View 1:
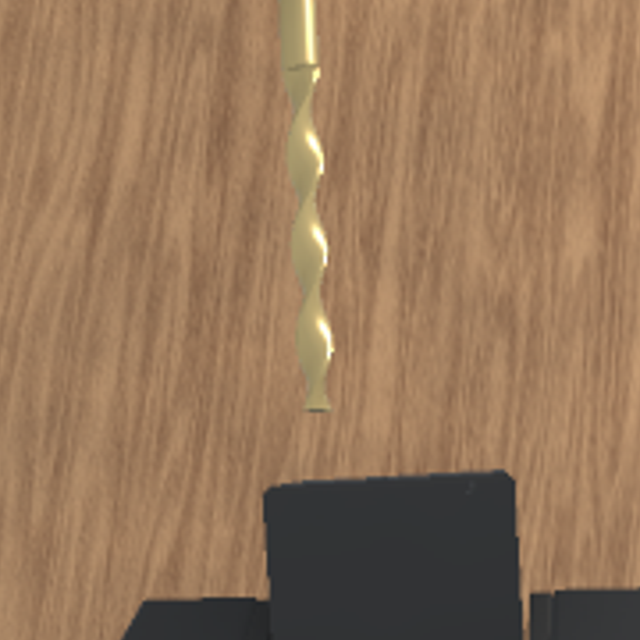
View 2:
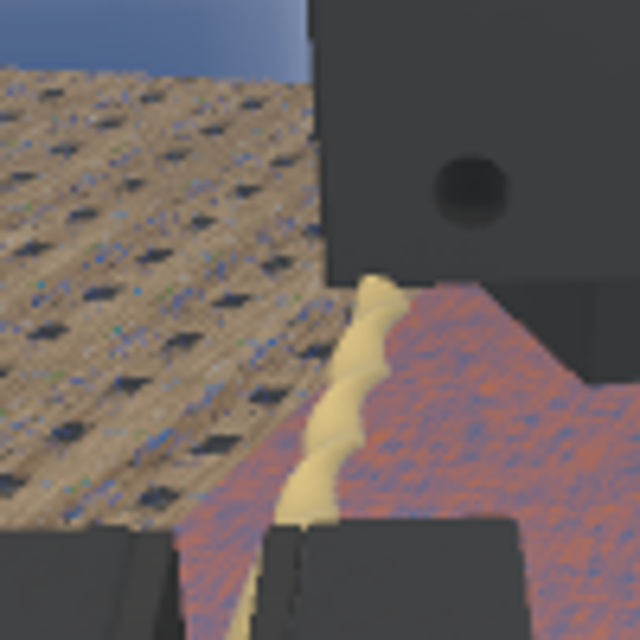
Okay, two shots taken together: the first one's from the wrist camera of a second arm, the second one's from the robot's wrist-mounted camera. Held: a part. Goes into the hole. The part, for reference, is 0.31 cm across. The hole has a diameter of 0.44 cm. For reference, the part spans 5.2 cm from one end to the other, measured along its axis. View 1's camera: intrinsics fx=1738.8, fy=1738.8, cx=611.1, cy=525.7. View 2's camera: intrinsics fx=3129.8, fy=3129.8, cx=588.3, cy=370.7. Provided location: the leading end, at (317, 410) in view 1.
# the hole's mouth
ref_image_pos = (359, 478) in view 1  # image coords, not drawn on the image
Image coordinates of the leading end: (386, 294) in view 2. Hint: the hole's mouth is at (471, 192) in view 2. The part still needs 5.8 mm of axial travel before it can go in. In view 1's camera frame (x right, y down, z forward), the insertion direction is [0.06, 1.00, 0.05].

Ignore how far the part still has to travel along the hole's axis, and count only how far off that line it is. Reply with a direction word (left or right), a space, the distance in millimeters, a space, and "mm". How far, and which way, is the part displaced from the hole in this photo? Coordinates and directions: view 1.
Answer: left 3.0 mm
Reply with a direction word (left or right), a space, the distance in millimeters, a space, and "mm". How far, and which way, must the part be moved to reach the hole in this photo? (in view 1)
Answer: right 3.0 mm
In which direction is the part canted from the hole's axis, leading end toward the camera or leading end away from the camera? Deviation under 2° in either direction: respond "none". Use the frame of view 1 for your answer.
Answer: toward
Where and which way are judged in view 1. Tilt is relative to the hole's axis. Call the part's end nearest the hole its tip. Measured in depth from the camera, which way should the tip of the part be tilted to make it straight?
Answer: Away from the camera
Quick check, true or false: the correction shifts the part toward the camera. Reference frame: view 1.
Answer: True
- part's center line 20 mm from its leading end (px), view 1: (305, 172)
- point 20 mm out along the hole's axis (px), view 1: (344, 228)
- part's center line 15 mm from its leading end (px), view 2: (341, 420)
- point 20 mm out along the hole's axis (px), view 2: (464, 351)
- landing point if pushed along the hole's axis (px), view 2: (391, 250)
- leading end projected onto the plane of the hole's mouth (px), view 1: (322, 480)
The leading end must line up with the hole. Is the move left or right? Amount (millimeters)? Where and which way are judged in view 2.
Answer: 4.2 mm right
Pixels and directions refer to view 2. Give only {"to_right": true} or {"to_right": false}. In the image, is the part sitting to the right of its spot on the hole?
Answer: {"to_right": false}
